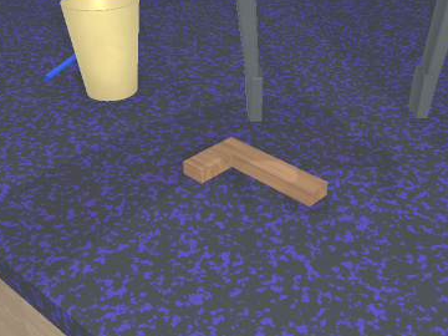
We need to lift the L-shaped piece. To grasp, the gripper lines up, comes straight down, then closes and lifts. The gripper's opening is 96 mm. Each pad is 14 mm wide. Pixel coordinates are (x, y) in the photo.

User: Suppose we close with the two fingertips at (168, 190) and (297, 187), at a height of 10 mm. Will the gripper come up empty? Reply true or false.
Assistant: true
